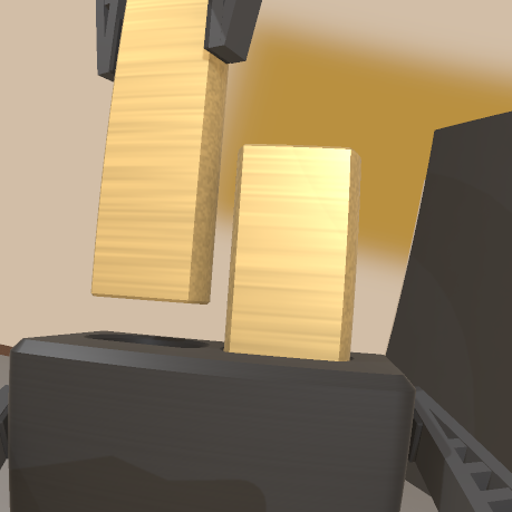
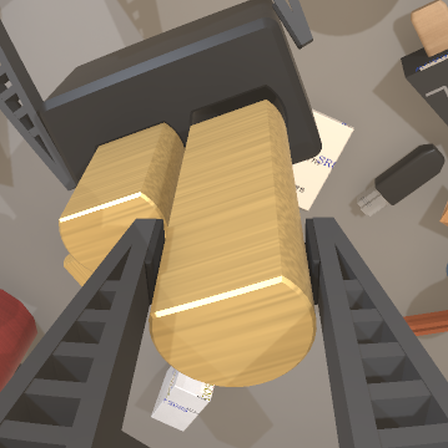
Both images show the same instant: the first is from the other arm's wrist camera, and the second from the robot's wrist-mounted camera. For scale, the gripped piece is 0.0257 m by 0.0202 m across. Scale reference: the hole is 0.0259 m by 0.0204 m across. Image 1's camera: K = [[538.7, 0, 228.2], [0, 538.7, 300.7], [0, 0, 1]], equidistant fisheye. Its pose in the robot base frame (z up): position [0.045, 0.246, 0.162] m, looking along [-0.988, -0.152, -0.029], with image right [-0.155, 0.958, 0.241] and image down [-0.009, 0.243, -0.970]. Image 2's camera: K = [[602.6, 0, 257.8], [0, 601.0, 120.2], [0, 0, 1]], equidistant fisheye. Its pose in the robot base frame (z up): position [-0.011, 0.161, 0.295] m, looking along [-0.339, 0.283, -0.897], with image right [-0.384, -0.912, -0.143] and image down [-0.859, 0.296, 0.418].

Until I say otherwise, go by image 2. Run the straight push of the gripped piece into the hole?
Yes. It's lined up and straight, so slide it straight in.

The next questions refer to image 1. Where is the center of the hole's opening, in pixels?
(147, 340)

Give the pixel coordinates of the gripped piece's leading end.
(150, 300)

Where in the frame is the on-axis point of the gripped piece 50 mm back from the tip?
(170, 80)

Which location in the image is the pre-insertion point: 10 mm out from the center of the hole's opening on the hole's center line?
(150, 294)

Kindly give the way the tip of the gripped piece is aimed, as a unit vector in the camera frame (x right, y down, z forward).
[-0.07, 1.00, 0.00]

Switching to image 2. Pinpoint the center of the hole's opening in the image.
(238, 124)

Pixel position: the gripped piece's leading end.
(238, 136)

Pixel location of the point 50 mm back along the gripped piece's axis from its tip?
(234, 239)

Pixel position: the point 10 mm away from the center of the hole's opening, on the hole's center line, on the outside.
(238, 137)

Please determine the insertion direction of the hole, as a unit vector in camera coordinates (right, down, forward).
[-0.02, -0.36, 0.93]

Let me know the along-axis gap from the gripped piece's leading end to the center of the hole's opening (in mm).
8.7 mm

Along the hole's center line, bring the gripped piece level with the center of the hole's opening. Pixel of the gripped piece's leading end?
(238, 124)

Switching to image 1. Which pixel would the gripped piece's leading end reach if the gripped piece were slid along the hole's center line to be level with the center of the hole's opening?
(147, 340)
